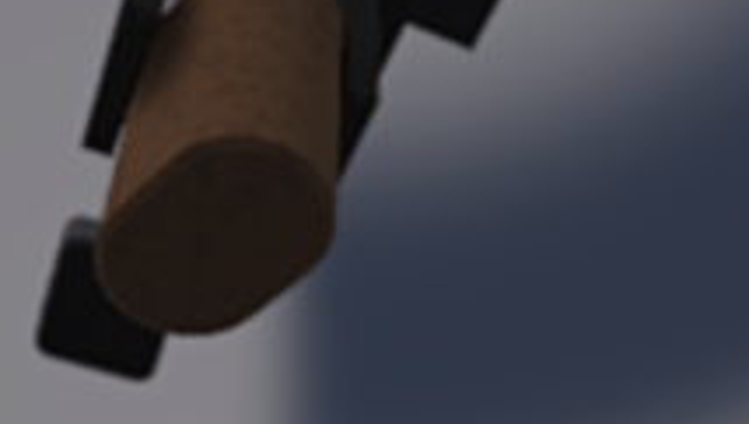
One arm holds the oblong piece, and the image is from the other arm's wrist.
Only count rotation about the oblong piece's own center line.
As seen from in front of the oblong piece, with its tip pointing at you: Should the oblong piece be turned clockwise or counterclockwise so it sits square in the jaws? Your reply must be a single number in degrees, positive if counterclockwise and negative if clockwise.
22.9
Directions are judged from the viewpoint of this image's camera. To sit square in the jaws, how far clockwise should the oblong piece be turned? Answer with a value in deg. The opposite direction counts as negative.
-22.9
